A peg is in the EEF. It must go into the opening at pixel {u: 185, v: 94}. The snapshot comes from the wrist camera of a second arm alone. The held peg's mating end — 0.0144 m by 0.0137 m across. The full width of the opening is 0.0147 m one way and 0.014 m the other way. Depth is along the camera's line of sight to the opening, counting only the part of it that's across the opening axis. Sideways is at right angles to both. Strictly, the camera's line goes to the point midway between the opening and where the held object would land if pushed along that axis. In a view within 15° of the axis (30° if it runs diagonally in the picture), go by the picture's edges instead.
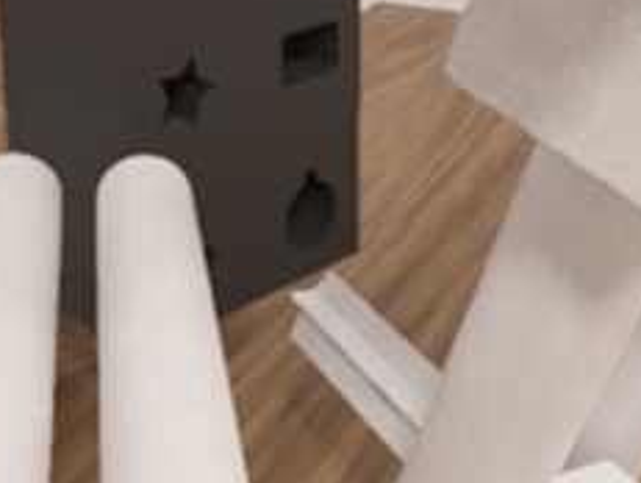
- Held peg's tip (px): (318, 306)
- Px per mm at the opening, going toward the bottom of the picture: 5.3
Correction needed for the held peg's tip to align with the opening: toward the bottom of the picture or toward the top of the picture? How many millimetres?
Up, 25 mm
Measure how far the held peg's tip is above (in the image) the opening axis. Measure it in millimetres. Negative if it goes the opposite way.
-25
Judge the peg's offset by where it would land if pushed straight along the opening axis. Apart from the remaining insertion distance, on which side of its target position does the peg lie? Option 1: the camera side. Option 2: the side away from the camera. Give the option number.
2
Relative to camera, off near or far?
Far
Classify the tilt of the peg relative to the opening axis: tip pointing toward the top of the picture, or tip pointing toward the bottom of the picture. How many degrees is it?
Up, 11 degrees
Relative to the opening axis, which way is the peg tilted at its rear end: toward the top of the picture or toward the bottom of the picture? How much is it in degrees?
Down, 11 degrees
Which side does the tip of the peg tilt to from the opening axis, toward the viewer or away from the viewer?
Away
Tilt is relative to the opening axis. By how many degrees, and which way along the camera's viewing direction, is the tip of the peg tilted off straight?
15° away from the camera
